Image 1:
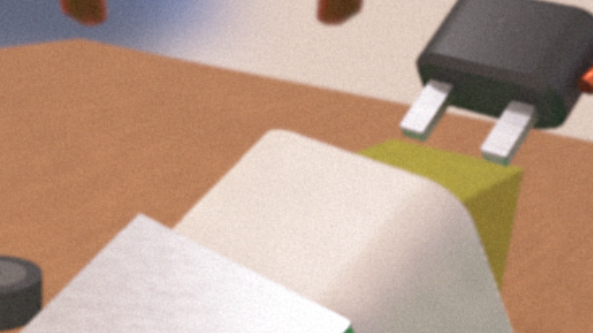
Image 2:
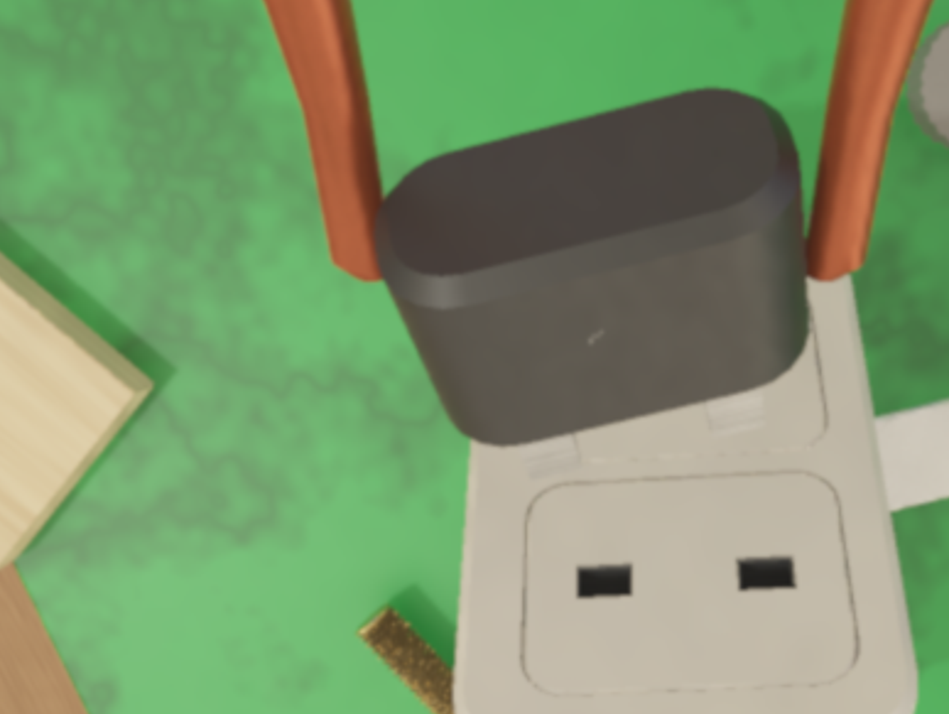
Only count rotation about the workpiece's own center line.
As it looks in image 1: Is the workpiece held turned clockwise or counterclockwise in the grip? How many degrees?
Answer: clockwise, 9.2 degrees

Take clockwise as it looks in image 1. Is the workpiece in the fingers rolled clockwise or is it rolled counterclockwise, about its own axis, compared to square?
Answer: clockwise

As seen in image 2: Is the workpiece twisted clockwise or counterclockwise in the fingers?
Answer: counterclockwise

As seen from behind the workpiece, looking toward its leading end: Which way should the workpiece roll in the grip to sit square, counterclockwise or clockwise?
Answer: clockwise

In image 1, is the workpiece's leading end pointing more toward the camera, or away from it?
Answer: toward
